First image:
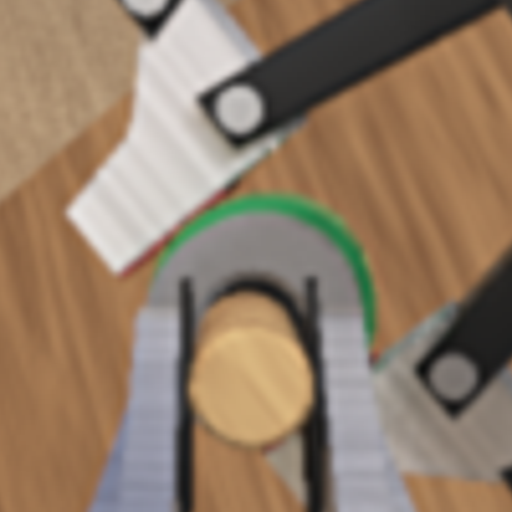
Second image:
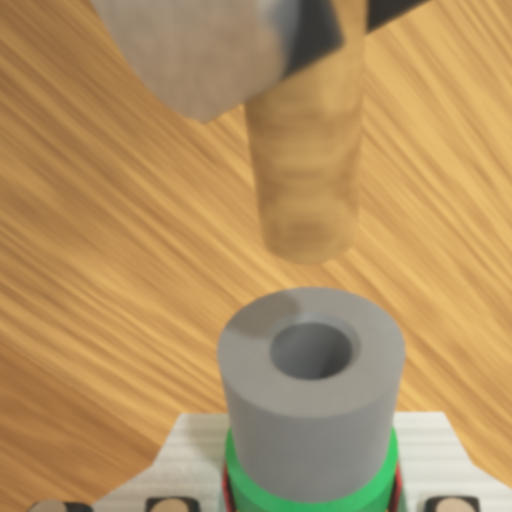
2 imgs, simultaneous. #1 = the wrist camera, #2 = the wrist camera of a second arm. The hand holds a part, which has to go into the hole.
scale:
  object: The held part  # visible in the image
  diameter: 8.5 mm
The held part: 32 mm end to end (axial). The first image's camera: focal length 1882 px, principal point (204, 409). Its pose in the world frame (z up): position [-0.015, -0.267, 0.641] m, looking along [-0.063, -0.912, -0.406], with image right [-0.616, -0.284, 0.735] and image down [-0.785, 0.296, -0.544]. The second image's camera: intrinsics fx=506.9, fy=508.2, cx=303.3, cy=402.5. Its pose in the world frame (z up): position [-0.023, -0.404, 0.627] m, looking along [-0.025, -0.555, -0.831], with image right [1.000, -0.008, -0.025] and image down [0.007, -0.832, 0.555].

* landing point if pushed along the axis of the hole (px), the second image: (310, 343)
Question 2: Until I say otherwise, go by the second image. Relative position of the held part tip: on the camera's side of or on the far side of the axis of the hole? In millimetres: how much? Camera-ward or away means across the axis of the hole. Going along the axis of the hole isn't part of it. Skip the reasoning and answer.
0.1 mm to the far side
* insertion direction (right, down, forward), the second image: [0.01, 0.65, 0.76]
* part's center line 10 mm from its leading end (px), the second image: (303, 120)
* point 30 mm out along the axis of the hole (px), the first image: (234, 365)
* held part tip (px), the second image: (310, 238)
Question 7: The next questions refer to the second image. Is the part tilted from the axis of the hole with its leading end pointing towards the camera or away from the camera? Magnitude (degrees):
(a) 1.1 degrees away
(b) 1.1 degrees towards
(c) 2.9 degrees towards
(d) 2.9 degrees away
d
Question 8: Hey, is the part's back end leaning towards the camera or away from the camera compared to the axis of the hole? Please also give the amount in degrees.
2.9 degrees towards
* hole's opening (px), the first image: (253, 328)
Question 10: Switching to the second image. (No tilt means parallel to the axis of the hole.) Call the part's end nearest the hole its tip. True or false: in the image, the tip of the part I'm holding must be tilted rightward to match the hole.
False
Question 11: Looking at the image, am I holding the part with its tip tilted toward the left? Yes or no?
No
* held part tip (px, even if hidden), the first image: (245, 343)
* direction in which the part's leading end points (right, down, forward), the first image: [0.01, -0.14, 0.99]
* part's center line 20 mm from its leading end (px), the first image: (249, 370)
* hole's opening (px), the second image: (310, 344)
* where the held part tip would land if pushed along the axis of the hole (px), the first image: (252, 329)
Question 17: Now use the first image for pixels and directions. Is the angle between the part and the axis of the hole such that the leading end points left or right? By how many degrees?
3.7 degrees left
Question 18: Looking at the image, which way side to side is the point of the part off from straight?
Left
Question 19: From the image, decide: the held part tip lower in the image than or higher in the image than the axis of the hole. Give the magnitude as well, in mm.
0.1 mm lower
